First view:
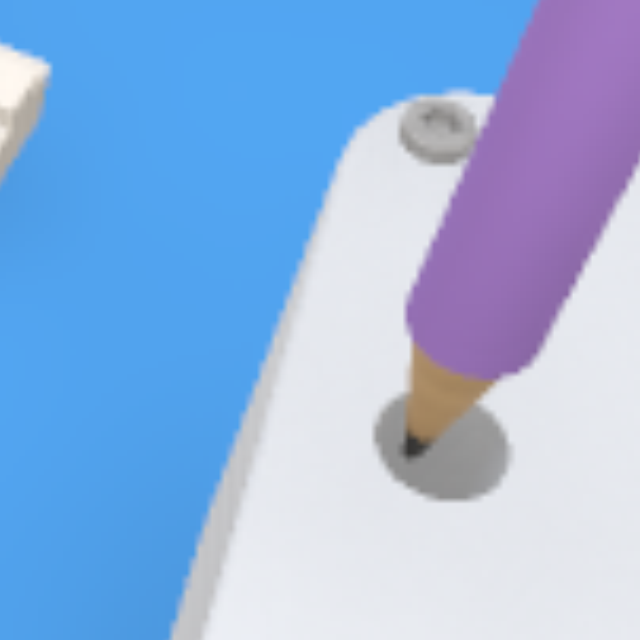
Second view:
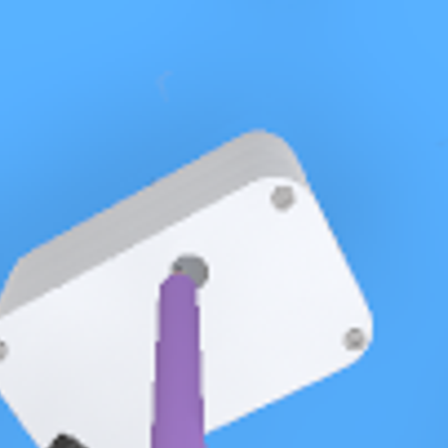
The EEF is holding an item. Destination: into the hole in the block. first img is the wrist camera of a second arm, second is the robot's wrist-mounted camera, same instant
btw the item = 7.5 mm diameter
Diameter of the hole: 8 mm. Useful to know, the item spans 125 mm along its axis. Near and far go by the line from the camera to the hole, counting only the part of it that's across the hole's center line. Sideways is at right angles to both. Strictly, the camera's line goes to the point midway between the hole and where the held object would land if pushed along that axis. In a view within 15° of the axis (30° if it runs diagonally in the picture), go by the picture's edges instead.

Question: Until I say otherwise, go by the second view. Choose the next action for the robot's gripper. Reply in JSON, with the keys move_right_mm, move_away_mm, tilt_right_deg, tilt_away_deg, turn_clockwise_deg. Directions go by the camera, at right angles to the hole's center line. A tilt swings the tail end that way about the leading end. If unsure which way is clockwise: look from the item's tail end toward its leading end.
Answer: {"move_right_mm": 2.2, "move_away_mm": 0.8, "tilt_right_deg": 0, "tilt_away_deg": 0, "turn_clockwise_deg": 0}

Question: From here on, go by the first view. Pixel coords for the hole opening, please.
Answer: [442, 444]

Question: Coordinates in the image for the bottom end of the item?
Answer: [409, 455]

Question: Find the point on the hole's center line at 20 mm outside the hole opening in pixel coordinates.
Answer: [550, 227]

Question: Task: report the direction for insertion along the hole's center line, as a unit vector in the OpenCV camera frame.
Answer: [-0.06, 0.54, 0.84]

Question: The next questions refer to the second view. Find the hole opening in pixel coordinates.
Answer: [189, 272]

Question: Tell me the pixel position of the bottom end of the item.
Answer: [178, 269]

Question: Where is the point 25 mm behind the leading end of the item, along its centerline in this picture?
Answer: [178, 316]

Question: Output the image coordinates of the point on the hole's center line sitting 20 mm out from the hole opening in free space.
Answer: [190, 309]

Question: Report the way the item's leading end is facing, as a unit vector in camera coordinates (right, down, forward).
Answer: [0.00, -0.47, 0.88]

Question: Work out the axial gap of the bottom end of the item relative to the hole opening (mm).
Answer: 0.1

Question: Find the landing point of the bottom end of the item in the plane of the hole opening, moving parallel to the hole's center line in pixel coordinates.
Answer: [178, 269]

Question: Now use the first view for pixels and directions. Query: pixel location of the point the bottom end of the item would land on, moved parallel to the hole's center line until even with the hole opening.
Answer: [409, 456]
